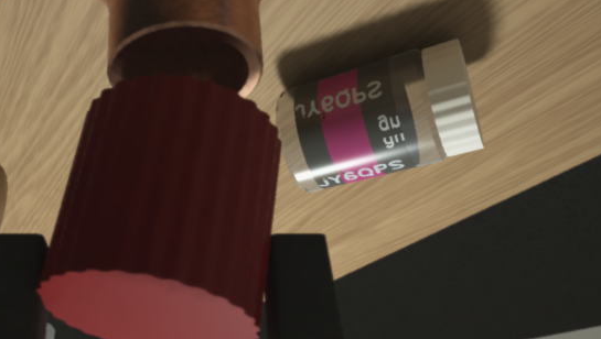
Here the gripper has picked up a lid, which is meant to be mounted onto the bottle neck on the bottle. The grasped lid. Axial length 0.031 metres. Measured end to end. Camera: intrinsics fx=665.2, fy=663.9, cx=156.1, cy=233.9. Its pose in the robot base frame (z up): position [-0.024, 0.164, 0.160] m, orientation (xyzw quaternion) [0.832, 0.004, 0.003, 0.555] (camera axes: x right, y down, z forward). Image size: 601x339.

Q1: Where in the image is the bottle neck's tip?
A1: (184, 76)
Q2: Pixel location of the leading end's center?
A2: (182, 140)
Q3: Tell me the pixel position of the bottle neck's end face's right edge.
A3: (259, 74)
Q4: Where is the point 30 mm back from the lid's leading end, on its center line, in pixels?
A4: (147, 313)
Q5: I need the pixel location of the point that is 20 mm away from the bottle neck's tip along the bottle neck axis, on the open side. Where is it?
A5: (187, 184)
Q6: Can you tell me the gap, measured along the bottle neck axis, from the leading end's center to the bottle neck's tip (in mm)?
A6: 10.9 mm
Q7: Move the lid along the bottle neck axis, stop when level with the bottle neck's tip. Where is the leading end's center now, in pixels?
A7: (181, 83)
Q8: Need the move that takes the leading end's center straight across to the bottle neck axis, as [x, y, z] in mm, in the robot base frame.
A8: [0.5, 2.1, 0.0]
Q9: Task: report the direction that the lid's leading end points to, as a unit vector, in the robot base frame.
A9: [0.18, -0.06, -0.98]
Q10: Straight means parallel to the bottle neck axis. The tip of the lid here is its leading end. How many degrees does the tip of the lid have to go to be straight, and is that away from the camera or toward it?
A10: 4.4°, toward the camera
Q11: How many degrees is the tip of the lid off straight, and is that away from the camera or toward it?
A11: 4.4°, away from the camera
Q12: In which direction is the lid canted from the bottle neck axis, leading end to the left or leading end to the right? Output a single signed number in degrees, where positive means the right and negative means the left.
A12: 10.2
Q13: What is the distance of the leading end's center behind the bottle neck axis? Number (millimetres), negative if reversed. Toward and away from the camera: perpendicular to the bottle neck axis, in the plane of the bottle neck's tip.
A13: 2.0
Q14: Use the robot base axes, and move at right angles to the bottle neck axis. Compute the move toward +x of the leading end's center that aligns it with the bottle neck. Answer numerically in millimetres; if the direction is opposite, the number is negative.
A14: 0.5
